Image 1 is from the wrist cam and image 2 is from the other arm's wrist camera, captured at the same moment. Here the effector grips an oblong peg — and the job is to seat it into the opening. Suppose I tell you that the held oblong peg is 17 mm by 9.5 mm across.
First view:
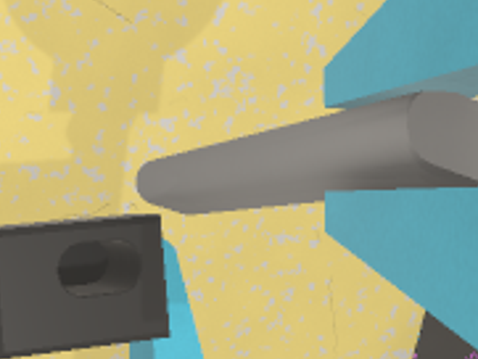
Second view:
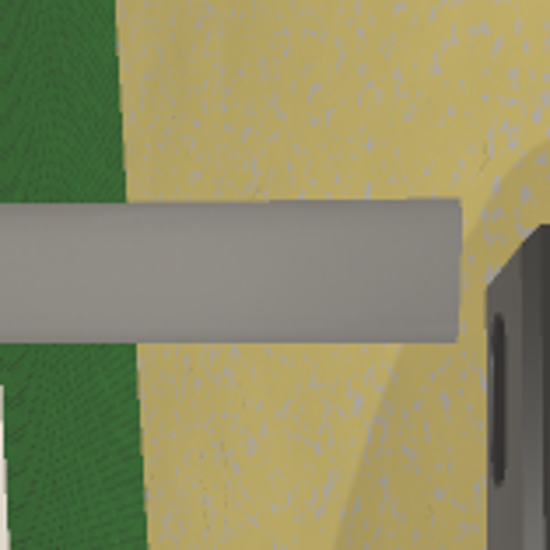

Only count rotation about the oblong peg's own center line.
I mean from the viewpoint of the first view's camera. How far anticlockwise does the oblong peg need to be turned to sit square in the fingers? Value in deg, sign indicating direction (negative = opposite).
16
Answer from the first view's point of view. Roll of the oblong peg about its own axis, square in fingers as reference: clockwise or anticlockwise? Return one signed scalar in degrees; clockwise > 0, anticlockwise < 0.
16
